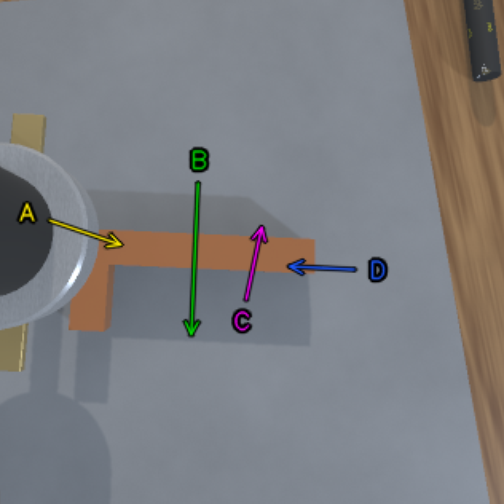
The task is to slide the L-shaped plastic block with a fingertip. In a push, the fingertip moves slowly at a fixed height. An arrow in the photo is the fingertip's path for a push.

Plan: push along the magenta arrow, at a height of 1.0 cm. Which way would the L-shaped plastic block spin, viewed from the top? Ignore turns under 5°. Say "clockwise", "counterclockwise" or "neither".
counterclockwise

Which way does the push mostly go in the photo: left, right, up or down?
up

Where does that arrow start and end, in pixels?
From (246, 299) to (261, 227)
